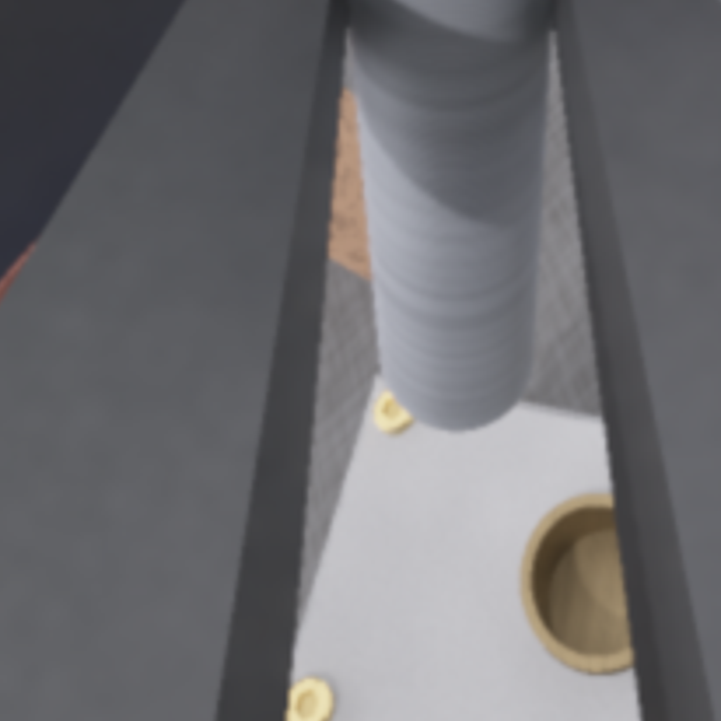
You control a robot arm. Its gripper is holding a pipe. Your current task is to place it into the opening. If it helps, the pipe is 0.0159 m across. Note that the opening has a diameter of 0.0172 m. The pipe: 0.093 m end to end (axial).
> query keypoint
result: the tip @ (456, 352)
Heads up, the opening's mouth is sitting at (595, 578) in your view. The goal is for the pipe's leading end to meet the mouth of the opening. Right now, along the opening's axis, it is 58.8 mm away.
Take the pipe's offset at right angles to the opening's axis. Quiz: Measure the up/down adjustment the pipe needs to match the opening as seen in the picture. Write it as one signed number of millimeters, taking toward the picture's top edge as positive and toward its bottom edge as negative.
-4 mm

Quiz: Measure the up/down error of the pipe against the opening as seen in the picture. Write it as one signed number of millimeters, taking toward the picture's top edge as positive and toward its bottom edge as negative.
+4 mm

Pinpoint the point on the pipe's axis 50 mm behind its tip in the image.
(450, 41)

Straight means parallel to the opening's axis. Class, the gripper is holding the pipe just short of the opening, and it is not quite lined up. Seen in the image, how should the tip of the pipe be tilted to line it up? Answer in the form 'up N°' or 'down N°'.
up 3°

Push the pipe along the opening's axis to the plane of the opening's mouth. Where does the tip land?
(583, 540)

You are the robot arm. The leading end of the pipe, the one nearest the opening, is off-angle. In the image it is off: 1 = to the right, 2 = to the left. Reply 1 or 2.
2

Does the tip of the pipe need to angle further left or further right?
Further right

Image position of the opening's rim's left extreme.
(530, 584)

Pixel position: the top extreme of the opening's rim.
(588, 505)
